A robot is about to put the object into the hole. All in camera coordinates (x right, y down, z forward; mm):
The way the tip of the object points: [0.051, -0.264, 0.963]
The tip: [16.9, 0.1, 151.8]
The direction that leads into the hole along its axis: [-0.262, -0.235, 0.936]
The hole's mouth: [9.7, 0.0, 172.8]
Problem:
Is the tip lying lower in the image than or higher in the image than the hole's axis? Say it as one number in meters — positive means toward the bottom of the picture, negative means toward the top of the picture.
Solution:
-0.0050

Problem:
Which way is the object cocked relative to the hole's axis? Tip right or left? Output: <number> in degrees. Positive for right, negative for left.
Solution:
18

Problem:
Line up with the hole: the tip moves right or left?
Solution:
Left

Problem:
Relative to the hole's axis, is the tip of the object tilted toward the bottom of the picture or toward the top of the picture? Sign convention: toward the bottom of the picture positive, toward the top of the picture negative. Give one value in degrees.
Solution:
-1
